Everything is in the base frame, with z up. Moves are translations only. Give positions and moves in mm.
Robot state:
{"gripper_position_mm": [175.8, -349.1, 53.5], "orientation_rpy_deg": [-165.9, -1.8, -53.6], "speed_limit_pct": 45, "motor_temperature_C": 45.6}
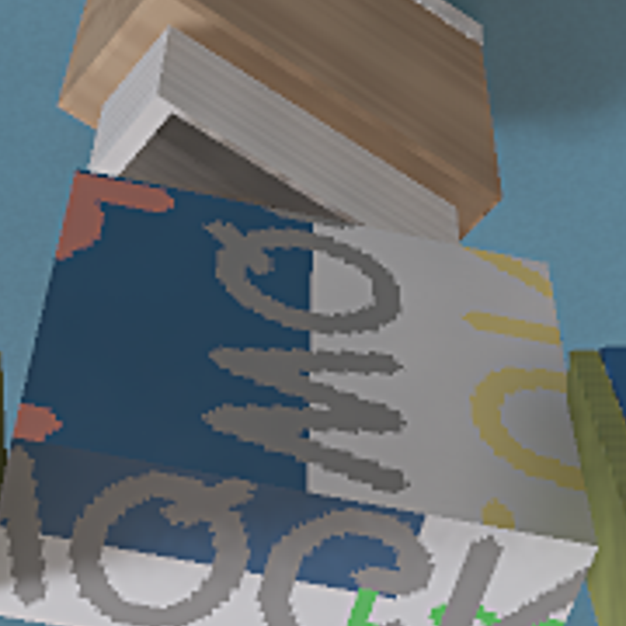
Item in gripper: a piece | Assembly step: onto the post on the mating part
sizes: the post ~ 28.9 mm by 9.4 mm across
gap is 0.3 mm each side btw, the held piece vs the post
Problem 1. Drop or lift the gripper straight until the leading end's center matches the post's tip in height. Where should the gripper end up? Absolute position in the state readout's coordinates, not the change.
[175.8, -349.1, 44.9]

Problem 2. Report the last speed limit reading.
45%

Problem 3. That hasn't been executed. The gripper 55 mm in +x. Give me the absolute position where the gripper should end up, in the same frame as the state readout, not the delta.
[230.8, -349.1, 53.5]
